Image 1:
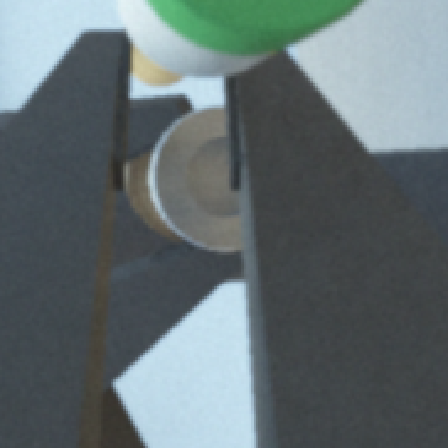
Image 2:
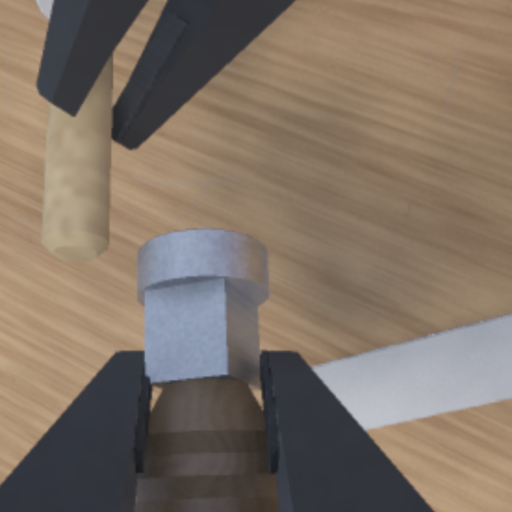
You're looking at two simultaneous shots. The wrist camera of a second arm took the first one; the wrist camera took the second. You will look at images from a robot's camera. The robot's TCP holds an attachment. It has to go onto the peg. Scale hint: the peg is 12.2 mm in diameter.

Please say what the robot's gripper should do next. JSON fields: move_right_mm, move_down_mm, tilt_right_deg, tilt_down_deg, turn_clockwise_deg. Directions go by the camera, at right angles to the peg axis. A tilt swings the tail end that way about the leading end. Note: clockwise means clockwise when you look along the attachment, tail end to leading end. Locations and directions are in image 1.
{"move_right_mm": -11.2, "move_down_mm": -20.6, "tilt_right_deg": -1, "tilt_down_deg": -1, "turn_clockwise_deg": 0}
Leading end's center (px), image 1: (225, 176)
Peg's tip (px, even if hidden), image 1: (158, 51)
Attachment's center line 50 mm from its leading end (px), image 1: (190, 176)
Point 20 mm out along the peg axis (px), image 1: (149, 64)
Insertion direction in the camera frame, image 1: [0.11, -0.13, -0.99]
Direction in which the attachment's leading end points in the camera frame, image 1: [0.10, -0.15, -0.98]
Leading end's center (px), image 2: (202, 254)
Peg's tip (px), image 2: (75, 253)
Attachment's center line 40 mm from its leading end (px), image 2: (208, 473)
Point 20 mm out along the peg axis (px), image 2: (71, 359)
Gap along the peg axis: 0 mm
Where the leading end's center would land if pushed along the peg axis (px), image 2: (202, 252)
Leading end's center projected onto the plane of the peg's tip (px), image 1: (226, 176)
